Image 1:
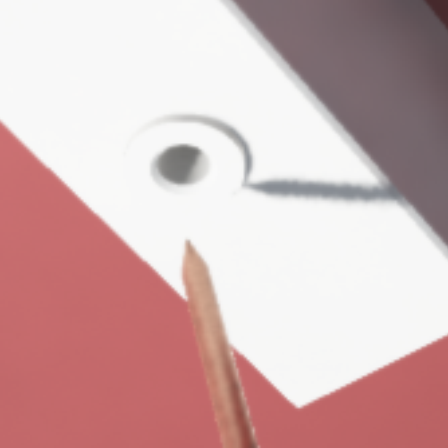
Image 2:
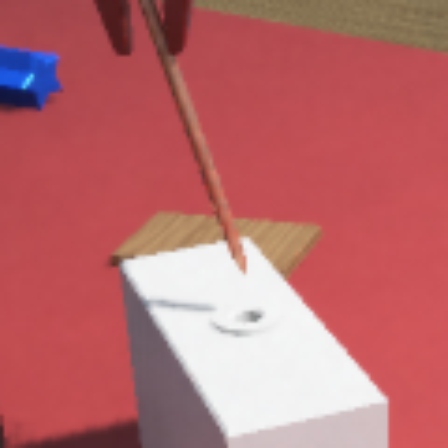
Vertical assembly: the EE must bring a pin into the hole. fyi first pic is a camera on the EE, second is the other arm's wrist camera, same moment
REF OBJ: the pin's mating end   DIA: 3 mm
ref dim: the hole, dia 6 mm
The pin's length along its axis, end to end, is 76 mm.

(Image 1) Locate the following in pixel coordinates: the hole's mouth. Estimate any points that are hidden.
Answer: (183, 169)
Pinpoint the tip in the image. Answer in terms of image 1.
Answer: (186, 239)
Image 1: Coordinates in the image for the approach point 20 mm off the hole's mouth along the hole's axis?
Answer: (164, 312)
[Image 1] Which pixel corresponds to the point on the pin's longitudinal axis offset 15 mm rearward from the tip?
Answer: (216, 352)
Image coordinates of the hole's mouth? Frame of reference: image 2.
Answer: (247, 314)
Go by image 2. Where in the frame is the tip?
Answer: (245, 275)
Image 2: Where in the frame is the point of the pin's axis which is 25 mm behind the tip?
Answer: (203, 159)
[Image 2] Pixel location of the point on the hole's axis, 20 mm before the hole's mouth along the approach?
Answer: (239, 223)
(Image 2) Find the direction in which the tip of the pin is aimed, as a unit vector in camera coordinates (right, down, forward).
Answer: [0.30, 0.89, 0.34]
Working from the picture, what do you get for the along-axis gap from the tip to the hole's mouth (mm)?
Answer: 7
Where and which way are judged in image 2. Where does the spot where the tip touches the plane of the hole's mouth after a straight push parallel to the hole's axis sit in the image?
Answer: (247, 307)
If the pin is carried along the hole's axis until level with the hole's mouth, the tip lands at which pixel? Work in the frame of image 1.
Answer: (192, 192)
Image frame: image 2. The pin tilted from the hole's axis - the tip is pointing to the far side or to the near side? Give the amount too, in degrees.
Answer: 7° to the near side
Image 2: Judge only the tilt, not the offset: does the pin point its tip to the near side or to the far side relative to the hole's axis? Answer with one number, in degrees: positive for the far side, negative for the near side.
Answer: -7
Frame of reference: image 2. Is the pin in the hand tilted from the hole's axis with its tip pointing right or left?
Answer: Right
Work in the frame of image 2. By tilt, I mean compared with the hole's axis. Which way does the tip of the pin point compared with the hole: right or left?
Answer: Right
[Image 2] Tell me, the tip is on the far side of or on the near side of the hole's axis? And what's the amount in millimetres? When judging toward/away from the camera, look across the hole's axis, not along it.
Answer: 3 mm to the far side
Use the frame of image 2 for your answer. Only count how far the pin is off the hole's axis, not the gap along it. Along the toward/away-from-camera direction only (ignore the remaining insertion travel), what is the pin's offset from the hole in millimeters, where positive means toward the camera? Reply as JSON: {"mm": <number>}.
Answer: {"mm": -3}
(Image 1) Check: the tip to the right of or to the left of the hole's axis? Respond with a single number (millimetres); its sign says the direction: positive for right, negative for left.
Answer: 1
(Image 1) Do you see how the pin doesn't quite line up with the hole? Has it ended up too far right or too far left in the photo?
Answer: It's ended up too far right.
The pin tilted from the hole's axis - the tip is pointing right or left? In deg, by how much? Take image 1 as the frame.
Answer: 16° left
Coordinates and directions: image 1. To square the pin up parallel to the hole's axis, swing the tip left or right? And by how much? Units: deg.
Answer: 16° right
